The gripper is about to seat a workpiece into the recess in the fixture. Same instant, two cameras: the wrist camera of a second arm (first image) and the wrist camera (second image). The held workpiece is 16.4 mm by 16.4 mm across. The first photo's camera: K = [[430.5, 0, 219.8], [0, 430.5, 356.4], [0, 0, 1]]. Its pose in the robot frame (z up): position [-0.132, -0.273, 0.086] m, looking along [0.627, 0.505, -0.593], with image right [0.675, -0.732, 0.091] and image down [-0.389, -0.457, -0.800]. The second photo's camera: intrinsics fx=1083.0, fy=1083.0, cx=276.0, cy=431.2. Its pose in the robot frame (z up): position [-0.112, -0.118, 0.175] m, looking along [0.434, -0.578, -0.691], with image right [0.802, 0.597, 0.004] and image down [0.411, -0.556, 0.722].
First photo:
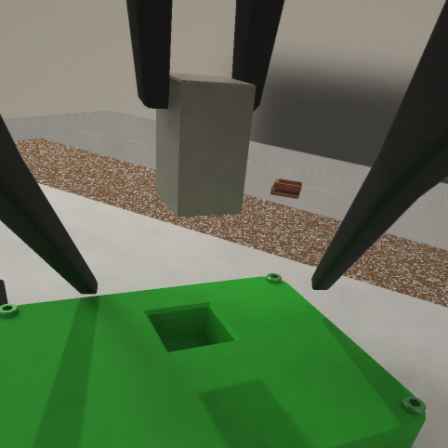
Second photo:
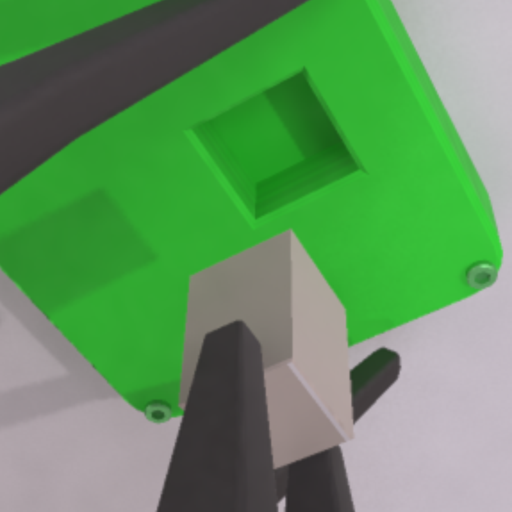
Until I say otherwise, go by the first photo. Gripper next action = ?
It's lined up and straight, so push it straight in.
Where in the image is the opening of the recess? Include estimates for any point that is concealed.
(190, 324)
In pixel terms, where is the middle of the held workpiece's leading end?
(197, 204)
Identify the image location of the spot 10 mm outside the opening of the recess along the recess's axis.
(192, 295)
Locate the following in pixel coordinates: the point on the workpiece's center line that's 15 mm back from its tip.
(201, 138)
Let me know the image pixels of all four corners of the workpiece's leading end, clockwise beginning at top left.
(156, 195), (214, 193), (241, 214), (177, 217)
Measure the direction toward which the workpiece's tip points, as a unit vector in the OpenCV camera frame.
[-0.09, 0.80, 0.60]
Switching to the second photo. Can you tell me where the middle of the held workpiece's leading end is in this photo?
(268, 291)
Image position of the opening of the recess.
(277, 153)
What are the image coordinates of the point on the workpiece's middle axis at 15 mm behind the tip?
(268, 361)
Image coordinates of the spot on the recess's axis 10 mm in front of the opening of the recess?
(277, 186)
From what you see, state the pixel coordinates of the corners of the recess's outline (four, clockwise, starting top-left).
(191, 132), (301, 74), (360, 173), (255, 223)
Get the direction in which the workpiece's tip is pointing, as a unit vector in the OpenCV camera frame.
[0.00, -0.72, 0.69]
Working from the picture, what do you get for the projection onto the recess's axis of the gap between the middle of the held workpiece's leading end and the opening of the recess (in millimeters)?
36.4
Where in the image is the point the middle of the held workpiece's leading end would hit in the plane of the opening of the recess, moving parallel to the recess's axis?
(269, 154)
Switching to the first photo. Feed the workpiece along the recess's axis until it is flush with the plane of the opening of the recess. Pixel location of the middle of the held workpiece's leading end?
(190, 327)
